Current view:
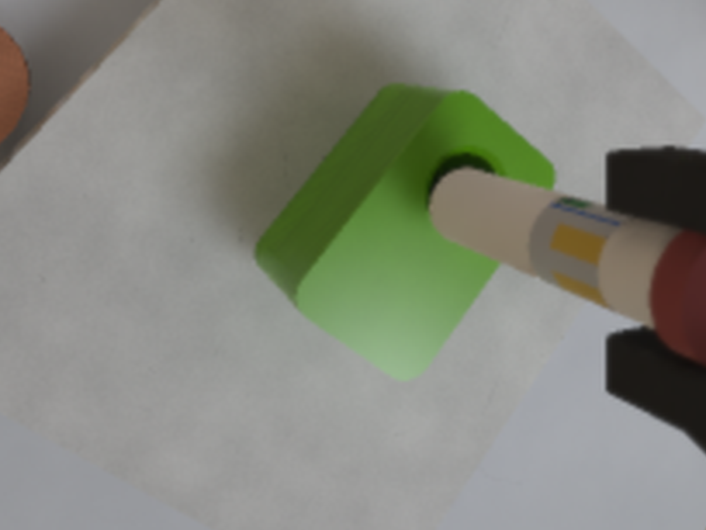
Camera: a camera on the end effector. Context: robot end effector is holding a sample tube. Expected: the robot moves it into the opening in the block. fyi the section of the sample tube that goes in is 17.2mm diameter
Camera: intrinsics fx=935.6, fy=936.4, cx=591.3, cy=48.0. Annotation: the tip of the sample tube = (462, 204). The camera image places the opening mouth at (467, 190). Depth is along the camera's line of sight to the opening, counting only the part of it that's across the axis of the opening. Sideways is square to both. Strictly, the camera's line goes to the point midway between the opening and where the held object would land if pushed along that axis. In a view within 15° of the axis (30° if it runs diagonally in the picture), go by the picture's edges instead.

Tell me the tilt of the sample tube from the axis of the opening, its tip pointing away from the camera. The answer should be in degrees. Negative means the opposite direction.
-4
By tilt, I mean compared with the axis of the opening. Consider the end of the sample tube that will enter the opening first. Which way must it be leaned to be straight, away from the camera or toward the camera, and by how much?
Away from the camera, 4°
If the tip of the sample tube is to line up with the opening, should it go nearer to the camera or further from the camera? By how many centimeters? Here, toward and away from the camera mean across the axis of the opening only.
further, 0.4 cm
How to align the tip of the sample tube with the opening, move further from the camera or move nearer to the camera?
further
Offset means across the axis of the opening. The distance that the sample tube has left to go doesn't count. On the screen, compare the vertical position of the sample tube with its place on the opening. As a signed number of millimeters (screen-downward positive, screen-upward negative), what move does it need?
-4 mm
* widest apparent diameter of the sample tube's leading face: 67 px
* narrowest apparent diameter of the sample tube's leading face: 58 px
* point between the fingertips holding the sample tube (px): (640, 266)
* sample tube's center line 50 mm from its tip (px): (576, 244)
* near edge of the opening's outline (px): (435, 178)
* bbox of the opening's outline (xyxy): [432, 153, 501, 227]
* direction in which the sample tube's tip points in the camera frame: [-0.55, -0.01, 0.83]
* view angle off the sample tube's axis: 27°
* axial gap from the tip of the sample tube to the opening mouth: 1.0 cm
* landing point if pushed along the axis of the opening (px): (447, 198)
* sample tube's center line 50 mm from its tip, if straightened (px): (562, 244)
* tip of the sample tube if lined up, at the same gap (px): (483, 196)
